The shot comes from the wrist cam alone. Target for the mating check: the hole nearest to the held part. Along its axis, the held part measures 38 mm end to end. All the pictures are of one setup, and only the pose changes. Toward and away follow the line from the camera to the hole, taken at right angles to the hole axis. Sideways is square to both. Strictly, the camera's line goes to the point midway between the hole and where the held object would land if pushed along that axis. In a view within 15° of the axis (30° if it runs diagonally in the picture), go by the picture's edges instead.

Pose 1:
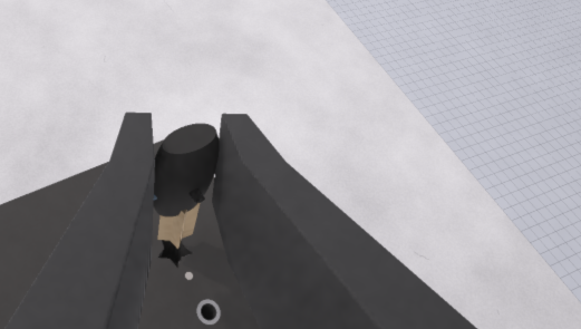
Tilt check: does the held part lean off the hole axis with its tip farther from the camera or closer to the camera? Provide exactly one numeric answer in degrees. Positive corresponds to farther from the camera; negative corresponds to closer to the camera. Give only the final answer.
-5
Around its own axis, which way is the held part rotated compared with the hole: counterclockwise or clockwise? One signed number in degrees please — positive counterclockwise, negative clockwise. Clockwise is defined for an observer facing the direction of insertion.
0
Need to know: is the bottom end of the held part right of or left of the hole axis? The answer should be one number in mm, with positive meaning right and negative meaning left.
-1.8
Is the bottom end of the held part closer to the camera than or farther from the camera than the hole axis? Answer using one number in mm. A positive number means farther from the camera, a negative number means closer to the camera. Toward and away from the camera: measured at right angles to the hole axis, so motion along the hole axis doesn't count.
1.4

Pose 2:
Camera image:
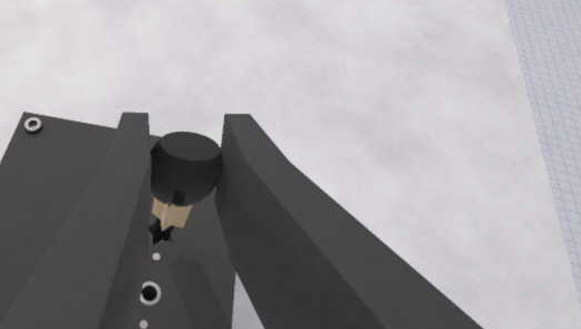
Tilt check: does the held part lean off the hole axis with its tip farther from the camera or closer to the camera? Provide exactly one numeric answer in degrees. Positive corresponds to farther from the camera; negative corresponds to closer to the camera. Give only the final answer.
5
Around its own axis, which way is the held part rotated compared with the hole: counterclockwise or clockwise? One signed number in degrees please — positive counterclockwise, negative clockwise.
3
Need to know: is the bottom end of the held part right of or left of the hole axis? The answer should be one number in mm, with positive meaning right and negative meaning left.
1.5
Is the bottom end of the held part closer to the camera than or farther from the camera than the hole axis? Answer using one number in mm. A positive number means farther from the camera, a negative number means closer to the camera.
-0.1

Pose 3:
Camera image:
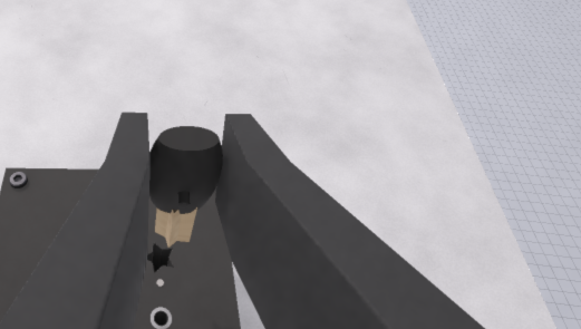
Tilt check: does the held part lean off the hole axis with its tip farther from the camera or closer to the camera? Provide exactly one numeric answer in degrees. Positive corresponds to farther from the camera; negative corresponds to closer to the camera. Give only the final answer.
0
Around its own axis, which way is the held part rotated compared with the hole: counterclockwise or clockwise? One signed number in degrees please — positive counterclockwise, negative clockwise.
0
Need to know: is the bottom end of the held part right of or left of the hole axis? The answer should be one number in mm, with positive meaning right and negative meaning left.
2.8
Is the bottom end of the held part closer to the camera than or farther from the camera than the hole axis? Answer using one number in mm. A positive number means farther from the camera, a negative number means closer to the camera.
-2.7

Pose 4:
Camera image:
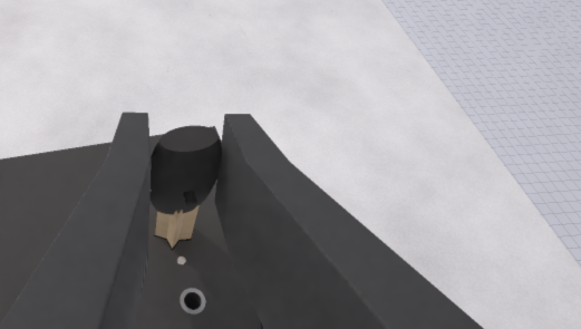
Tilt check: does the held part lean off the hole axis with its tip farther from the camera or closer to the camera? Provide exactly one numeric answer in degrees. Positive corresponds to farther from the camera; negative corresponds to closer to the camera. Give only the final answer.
0
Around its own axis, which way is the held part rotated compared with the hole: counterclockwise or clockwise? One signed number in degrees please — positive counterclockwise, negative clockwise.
0
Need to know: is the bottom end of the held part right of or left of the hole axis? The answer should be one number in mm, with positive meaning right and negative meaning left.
-0.1

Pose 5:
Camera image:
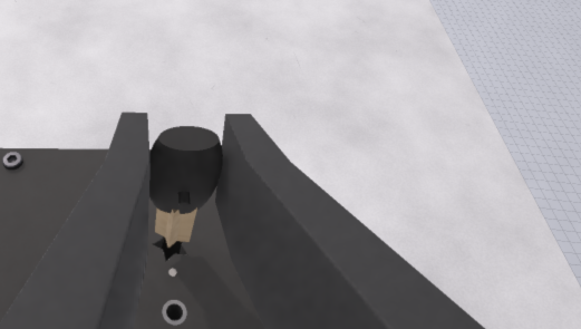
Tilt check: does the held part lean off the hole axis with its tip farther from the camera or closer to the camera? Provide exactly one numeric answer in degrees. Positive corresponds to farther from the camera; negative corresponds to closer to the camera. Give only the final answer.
0
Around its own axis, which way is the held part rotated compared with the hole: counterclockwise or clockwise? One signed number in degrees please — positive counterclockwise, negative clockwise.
0
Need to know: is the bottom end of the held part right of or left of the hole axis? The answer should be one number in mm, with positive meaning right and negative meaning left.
0.0
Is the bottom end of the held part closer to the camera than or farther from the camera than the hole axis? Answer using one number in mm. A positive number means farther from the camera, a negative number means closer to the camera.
0.0
